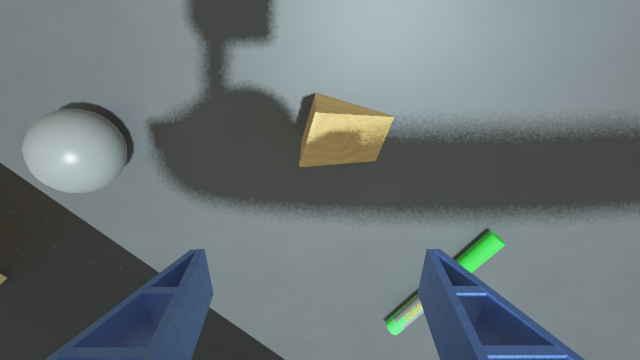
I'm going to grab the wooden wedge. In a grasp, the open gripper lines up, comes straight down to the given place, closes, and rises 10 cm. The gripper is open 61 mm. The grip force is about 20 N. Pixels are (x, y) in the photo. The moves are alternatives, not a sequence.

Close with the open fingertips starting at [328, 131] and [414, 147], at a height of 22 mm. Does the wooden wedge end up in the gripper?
No

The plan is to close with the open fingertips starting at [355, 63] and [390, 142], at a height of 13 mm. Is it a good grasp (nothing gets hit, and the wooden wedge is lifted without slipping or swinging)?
No.
